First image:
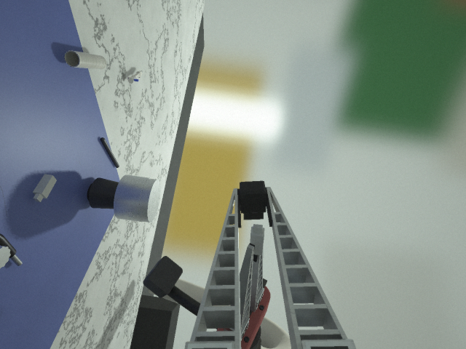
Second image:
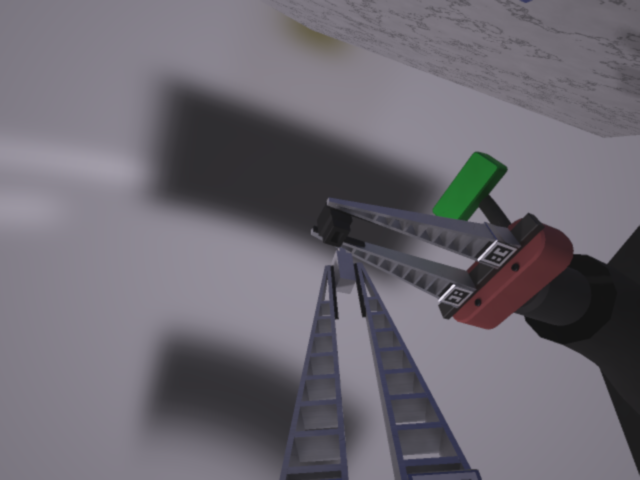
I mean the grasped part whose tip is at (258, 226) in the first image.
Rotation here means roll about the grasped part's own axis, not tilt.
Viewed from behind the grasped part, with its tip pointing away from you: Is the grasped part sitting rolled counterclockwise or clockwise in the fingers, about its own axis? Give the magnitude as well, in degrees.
21° clockwise

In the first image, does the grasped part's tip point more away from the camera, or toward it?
toward

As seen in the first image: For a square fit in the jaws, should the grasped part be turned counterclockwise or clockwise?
clockwise
